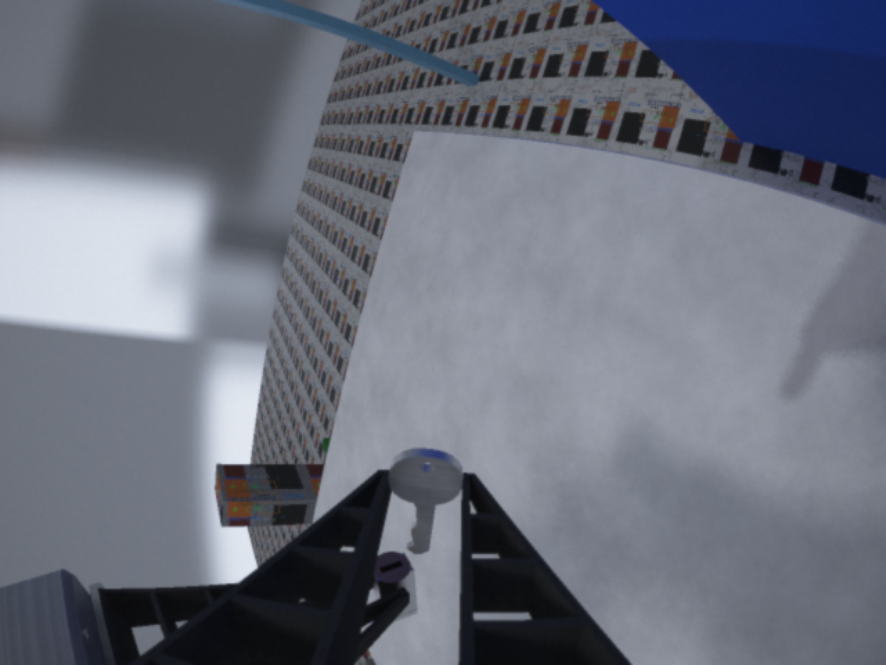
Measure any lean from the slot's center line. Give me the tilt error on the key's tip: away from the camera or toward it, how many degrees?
Away from the camera, 3°

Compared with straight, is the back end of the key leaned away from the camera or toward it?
Toward the camera

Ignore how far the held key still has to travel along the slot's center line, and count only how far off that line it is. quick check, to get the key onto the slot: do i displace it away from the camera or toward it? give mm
toward the camera, 3 mm

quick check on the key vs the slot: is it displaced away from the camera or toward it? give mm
away from the camera, 3 mm

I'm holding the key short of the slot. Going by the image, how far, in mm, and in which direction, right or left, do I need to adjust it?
10 mm, left

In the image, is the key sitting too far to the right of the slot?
Yes

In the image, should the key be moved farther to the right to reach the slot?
No

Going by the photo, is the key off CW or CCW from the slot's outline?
It's off 29° CW.

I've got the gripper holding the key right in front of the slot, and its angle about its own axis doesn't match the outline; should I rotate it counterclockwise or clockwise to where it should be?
Rotate it 29° counterclockwise.

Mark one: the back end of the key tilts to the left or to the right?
right

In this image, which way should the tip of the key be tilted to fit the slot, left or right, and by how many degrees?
Right, 5 degrees

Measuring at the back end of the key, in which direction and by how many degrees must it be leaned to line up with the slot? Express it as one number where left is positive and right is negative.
+5°
